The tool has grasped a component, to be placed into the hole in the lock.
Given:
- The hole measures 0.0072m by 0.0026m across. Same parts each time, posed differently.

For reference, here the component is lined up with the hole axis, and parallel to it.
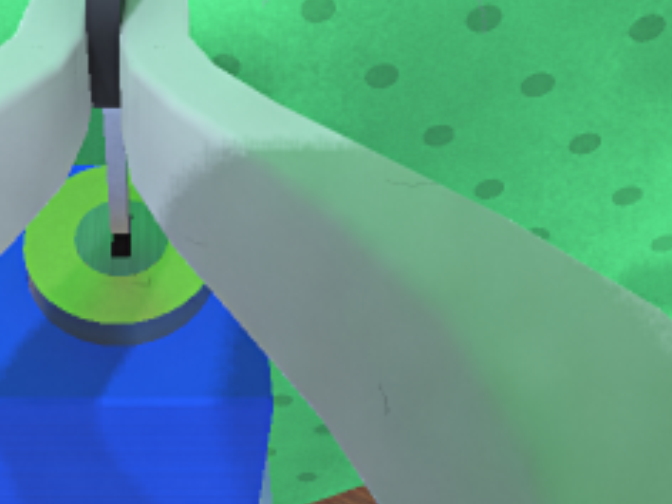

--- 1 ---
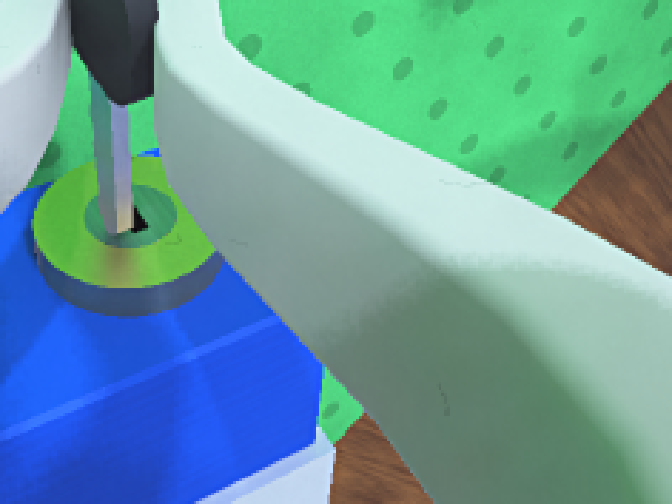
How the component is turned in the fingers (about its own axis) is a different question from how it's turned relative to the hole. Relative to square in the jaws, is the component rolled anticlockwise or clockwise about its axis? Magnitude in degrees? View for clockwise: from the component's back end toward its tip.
29° anticlockwise
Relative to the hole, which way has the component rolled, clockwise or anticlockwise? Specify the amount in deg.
2° anticlockwise
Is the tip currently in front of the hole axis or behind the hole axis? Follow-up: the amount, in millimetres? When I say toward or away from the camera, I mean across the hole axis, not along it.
2.5 mm in front
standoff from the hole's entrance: 0.4 mm

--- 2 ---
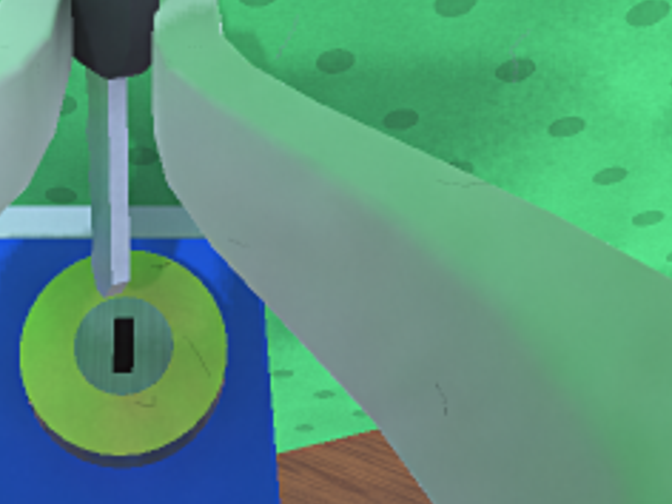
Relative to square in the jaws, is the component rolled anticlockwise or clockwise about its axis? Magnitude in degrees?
28° anticlockwise
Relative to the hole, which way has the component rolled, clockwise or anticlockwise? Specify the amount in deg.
28° anticlockwise
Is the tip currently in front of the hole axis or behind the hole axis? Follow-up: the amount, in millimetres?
1.8 mm behind
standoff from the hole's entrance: 12.0 mm

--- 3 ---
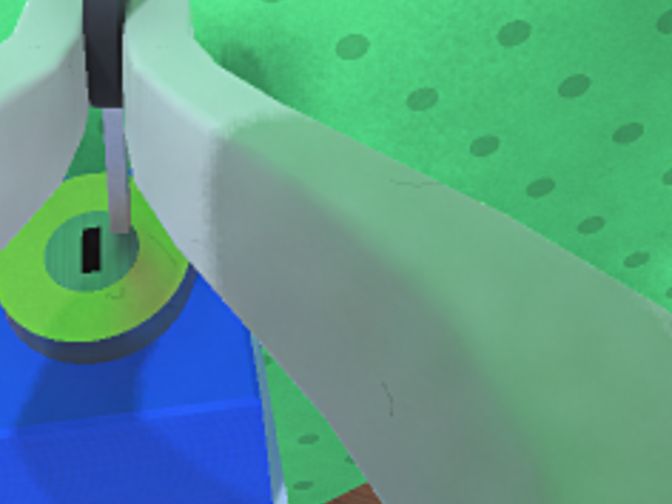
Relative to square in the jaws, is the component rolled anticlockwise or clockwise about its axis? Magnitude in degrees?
3° clockwise
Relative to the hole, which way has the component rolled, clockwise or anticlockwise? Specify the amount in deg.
7° clockwise
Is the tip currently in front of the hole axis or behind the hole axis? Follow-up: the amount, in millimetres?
2.1 mm behind
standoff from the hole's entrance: 0.3 mm

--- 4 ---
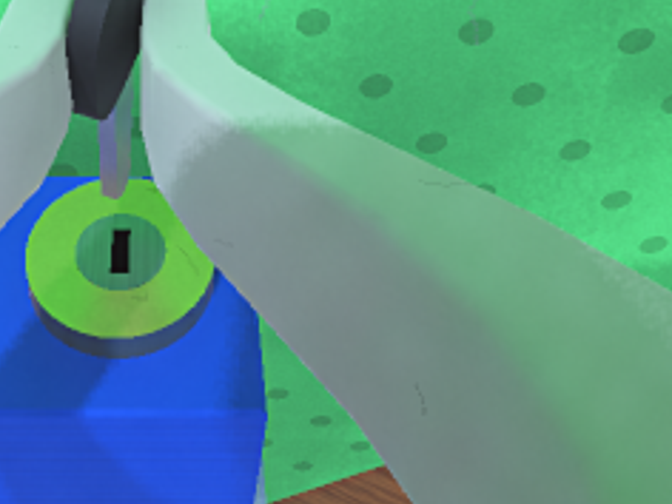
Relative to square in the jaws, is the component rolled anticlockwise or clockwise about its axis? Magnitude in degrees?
18° clockwise
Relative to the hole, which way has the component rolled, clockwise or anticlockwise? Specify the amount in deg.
18° clockwise
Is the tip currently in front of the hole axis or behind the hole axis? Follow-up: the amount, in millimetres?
6.3 mm behind
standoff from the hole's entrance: 6.5 mm

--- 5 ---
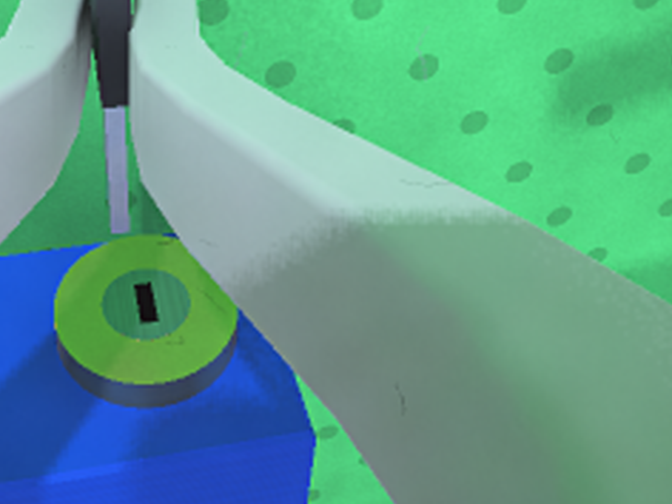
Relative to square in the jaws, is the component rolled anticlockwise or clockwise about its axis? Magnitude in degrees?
9° anticlockwise
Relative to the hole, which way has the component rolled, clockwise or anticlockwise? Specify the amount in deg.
1° clockwise
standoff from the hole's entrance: 15.4 mm

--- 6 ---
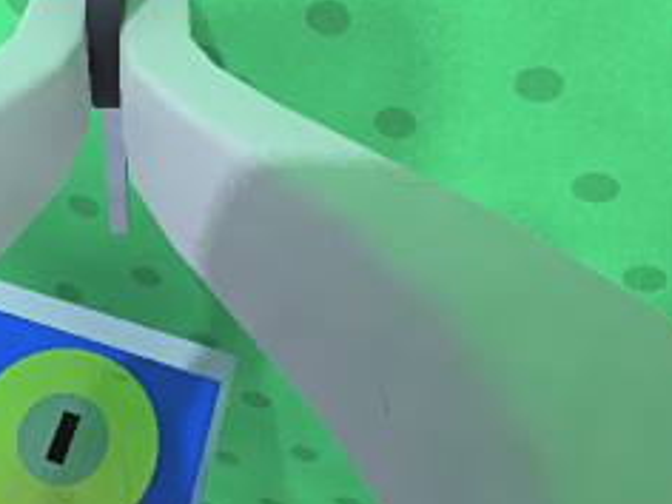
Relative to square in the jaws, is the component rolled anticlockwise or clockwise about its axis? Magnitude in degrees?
0°
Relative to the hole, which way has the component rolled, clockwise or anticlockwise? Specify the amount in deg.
16° anticlockwise
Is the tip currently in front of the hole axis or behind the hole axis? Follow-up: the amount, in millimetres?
16.8 mm behind
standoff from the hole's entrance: 26.4 mm

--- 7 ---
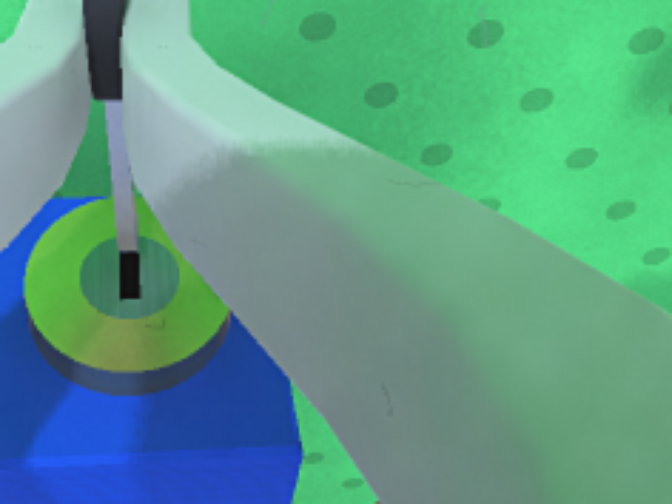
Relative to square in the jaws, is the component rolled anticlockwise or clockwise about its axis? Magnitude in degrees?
0°
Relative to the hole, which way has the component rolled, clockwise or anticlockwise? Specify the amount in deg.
3° clockwise
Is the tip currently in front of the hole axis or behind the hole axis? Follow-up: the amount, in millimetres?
4.3 mm behind
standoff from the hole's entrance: 0.3 mm
